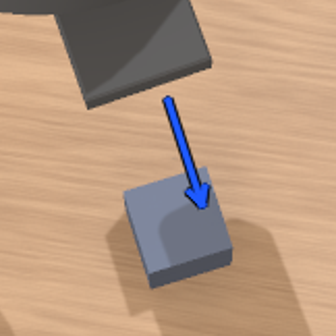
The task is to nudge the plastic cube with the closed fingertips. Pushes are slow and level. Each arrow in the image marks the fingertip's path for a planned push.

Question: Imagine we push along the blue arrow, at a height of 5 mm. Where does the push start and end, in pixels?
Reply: From (167, 99) to (202, 204)

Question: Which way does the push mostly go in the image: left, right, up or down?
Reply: down

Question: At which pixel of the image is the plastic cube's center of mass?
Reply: (178, 228)

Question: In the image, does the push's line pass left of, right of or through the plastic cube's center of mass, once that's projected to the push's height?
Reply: Right of it

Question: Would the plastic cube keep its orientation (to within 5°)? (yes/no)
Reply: no
